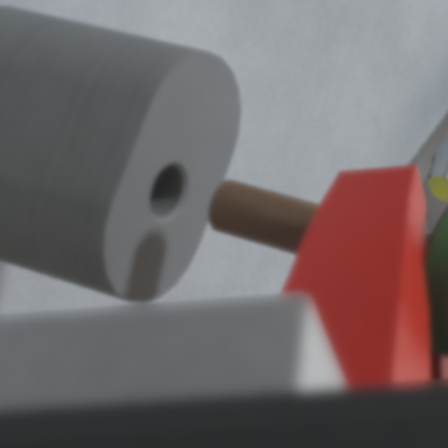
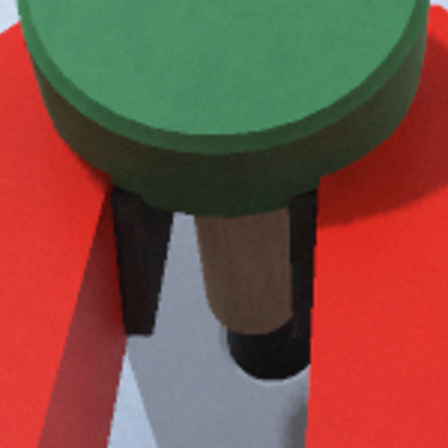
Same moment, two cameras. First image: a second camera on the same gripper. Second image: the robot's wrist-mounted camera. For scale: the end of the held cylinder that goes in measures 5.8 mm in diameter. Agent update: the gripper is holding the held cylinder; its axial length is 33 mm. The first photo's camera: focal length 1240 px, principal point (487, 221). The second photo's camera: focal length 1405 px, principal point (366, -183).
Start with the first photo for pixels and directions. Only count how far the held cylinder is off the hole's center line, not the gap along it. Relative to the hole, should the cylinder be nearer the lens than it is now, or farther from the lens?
Farther
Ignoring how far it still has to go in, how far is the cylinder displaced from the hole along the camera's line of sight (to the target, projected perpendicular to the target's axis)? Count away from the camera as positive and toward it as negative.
-0.7 mm
